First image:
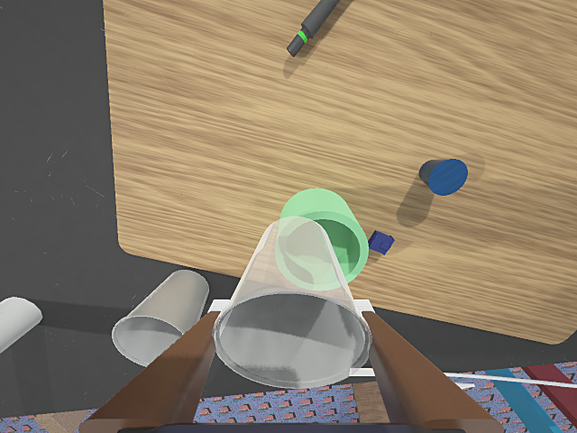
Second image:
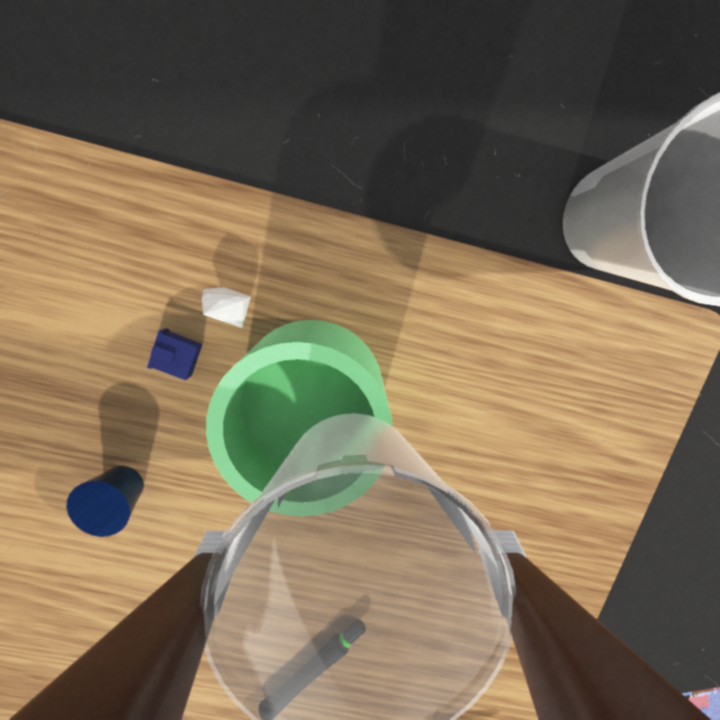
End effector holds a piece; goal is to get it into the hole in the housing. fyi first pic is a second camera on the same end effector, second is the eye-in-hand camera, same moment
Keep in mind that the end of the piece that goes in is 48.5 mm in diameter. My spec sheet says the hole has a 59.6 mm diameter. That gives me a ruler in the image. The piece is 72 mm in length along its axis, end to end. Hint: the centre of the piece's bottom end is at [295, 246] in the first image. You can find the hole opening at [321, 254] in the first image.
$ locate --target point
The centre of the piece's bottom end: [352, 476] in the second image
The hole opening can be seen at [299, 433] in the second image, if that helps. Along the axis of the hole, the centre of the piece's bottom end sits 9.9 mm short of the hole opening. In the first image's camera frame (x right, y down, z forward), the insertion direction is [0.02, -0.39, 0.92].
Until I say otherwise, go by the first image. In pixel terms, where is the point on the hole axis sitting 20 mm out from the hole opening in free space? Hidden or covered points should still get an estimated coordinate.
[324, 270]

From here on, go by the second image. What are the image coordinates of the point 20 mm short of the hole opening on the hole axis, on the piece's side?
[293, 456]

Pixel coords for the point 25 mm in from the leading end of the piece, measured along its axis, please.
[354, 508]

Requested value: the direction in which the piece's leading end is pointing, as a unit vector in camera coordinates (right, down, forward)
[-0.04, -0.15, 0.99]

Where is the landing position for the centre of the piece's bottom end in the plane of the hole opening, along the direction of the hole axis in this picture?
[352, 464]

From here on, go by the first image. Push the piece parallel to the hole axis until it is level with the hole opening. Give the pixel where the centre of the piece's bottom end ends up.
[295, 239]

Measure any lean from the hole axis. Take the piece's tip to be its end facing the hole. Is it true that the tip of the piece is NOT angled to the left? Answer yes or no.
yes

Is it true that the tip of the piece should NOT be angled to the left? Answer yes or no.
no

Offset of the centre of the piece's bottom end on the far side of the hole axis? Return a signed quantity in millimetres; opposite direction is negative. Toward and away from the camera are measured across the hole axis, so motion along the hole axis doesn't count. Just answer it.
-15.4

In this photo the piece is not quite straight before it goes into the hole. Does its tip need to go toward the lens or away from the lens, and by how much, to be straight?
Away from the lens, 5°

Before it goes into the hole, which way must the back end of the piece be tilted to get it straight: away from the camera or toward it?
The back end must be tilted 5° toward the camera.
